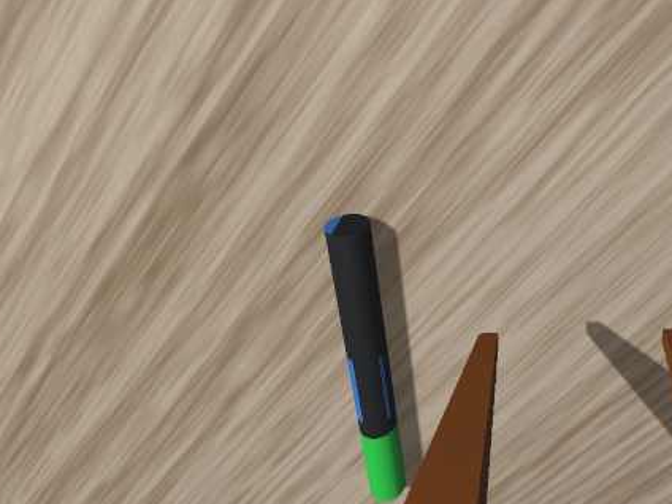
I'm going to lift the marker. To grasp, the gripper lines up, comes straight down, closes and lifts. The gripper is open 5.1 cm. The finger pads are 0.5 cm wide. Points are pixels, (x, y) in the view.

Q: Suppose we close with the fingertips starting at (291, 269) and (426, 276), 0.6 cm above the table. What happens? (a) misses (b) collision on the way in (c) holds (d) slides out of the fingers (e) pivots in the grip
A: c
